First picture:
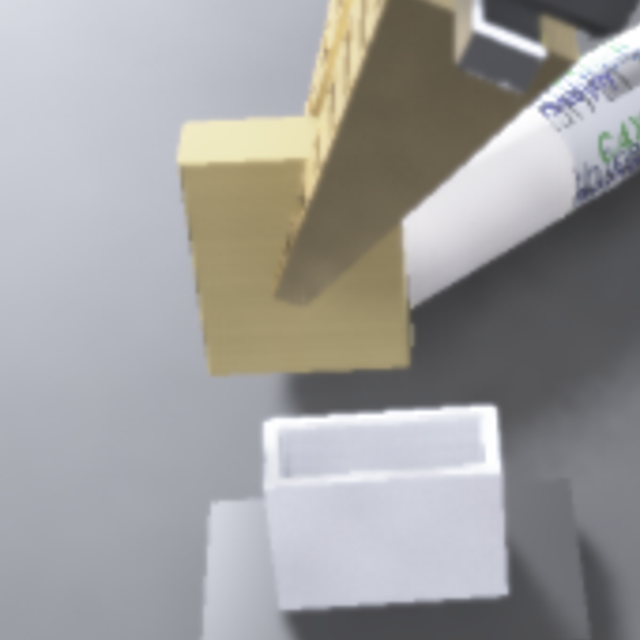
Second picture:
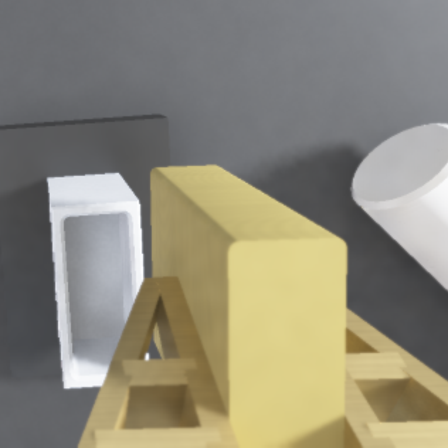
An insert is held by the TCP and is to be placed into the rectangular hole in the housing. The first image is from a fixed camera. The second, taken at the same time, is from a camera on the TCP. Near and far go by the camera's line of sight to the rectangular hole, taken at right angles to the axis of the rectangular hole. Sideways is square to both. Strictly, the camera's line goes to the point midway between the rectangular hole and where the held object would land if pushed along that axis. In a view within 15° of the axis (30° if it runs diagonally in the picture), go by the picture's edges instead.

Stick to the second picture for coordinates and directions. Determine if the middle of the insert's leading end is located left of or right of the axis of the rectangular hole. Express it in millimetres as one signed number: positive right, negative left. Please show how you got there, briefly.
Leading end at (186,256), rectangular hole at (101,297)
Gap along the axis ≈ 8.2 mm
Pushed straight in, it lands at (174,239)
Its miss has a component of 90.9 px right
Scale that way ≈ 5.52 px/mm
Offset = 90.9 / 5.52 = 16.5 mm
=> 16.5
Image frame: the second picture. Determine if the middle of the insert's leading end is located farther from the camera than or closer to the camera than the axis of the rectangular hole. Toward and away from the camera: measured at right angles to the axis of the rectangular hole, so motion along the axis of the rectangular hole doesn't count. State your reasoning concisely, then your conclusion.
The second picture: leading end at (186,256), rectangular hole at (101,297)
The first picture: leading end at (310,349), rectangular hole at (381,444)
Let g be the gap along the axis, d the offset away from the second picture's camera, and s the offset to the right in the second picture
s ≈ 16.5 mm
In the second picture it looks -2.7 mm out along the axis: 0.42 g + 0.89 d - 0.16 s = -2.7
In the first picture it looks 15.1 mm out along the axis: 0.8 g + 0.21 d + 0.57 s = 15.1
Solving: g = 8.1 mm, d = -3.9 mm
=> Closer
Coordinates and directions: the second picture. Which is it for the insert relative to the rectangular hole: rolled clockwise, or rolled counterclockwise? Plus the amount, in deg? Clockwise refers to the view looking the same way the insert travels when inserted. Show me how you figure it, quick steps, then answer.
Across its leading end, its midline runs from (151,257) to (221,255)
Matched to the rectangular hole, that would run from (152,258) to (221,253)
So it's rolled about 2° clockwise
=> Clockwise, 2°
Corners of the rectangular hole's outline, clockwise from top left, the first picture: (279,427), (482,413), (486,461), (277,475)
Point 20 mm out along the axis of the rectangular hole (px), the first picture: (371,332)
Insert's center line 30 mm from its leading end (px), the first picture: (291,176)
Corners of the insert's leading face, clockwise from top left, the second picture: (150,167), (220,164), (222,342), (153,344)
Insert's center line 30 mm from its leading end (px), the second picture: (261,353)
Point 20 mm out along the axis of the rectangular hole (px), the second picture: (117,356)
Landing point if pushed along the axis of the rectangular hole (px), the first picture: (315,393)
